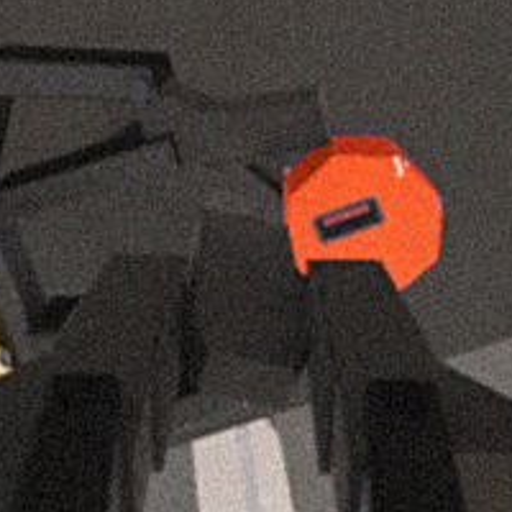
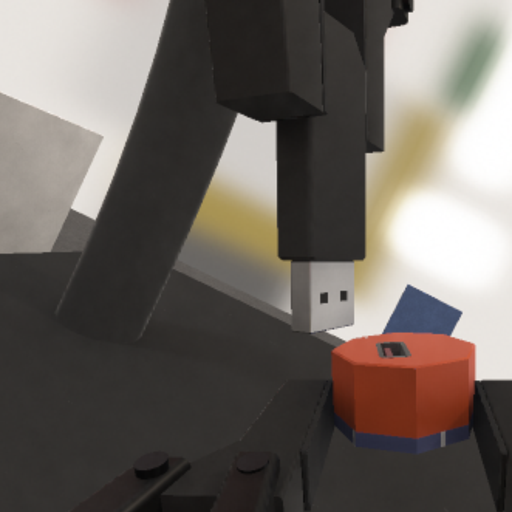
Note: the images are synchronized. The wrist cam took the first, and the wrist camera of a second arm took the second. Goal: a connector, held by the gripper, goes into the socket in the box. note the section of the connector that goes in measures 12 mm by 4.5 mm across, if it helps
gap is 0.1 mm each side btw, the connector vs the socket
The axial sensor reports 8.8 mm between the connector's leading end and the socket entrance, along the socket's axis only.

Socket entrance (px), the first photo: [348, 220]
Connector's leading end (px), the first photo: [239, 207]
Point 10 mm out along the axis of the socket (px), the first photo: [355, 241]
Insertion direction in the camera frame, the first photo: [-0.01, -0.25, 0.97]
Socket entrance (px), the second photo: [392, 349]
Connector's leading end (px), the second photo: [324, 328]
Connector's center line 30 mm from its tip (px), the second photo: [323, 155]
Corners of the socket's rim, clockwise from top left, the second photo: [380, 343], [399, 342], [406, 355], [384, 356]
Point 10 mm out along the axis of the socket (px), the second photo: [391, 305]
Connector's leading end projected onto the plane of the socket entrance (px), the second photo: [326, 376]
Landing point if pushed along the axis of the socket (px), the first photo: [240, 191]

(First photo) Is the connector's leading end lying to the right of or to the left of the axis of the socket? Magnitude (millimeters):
Left, 20.3 mm

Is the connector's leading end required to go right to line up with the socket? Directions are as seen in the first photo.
Yes

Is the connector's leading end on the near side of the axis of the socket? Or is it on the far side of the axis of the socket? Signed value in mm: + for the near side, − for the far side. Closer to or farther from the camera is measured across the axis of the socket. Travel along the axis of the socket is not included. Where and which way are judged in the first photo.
+9.5

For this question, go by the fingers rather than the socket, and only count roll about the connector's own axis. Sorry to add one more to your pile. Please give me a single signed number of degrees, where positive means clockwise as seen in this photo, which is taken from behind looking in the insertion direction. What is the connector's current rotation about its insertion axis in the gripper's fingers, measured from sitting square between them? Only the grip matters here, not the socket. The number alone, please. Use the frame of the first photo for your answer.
14.4

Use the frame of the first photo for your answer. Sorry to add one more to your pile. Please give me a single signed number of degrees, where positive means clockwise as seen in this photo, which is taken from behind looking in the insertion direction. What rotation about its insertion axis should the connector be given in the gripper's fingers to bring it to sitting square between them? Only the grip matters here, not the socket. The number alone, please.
-14.4

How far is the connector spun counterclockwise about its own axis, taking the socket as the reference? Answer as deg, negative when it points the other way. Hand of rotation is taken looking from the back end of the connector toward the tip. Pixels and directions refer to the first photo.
-37.6

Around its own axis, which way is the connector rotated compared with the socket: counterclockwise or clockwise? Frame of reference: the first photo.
Clockwise
